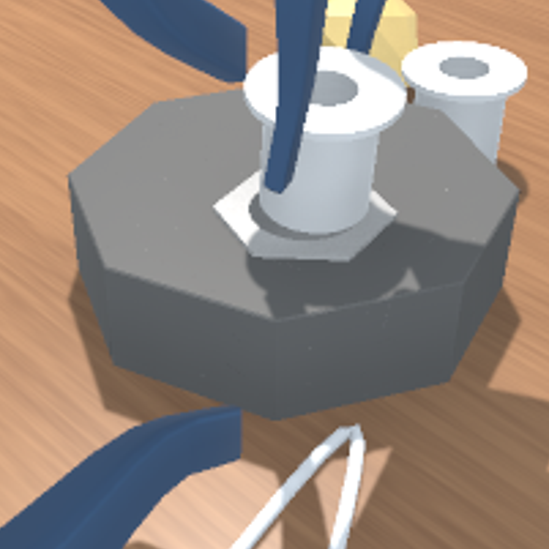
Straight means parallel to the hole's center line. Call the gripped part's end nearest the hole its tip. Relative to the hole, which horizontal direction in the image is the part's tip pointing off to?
Left

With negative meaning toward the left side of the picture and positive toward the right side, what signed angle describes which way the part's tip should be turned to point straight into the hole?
+2°

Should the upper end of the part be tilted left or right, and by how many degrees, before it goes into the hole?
Left, 2 degrees

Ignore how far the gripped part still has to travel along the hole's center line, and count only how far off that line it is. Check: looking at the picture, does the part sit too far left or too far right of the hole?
Too far right

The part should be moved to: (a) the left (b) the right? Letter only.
a

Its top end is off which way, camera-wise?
Toward the camera.
